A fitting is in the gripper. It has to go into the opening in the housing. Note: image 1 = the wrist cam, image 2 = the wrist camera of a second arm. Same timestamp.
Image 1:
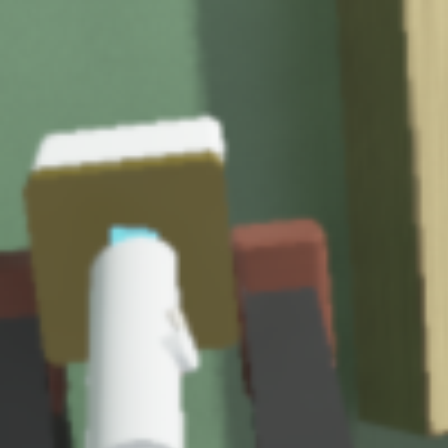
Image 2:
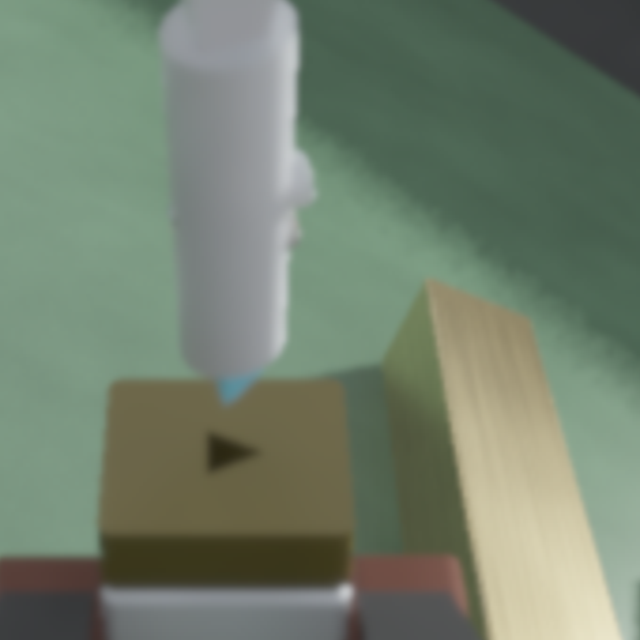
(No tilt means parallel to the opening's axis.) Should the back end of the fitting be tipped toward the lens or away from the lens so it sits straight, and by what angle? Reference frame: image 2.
Away from the lens, 18°
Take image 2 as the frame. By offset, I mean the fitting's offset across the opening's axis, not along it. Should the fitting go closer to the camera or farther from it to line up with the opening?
Closer
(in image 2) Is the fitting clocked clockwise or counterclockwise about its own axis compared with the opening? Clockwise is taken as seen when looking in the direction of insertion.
Counterclockwise
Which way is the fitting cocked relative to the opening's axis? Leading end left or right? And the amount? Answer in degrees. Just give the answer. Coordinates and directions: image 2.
Right, 1 degree
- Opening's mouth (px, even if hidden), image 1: (132, 264)
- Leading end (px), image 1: (132, 241)
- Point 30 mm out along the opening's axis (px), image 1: (123, 357)
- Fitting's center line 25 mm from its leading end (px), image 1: (133, 406)
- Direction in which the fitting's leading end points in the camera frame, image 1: [0.00, -0.63, 0.78]
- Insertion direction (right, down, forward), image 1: [0.02, -0.37, 0.93]
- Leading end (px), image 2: (232, 380)
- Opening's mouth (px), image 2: (225, 452)
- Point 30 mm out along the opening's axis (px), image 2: (225, 69)
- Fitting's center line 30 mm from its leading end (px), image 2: (228, 75)
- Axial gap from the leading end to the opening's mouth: 4.2 mm
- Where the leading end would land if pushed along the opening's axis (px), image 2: (232, 425)
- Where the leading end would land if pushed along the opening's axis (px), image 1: (134, 231)
